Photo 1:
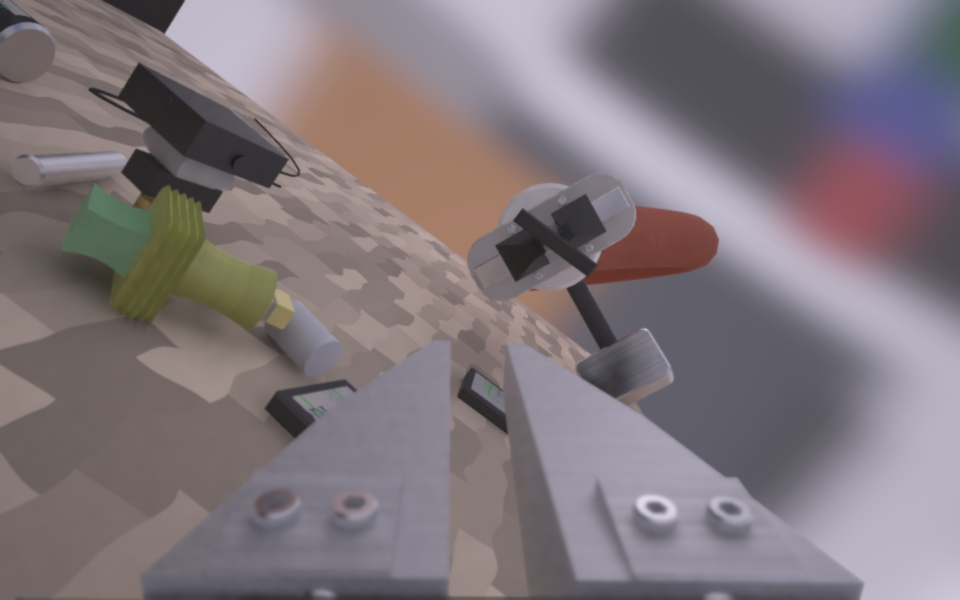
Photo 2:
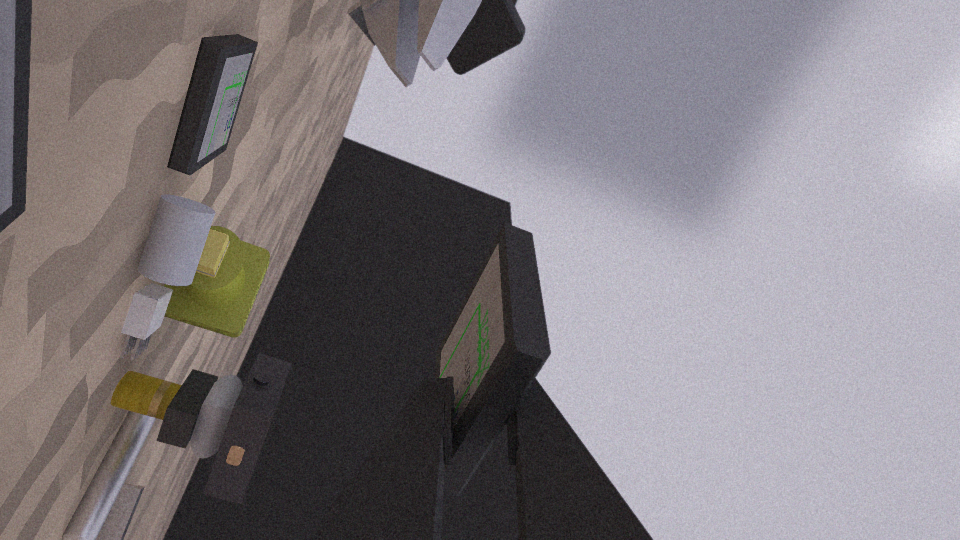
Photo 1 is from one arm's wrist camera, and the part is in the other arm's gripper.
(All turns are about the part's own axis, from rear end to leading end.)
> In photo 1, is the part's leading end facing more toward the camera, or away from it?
toward
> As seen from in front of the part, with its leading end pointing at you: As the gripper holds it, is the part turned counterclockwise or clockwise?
counterclockwise
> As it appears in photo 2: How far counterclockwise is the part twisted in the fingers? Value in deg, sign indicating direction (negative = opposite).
-24
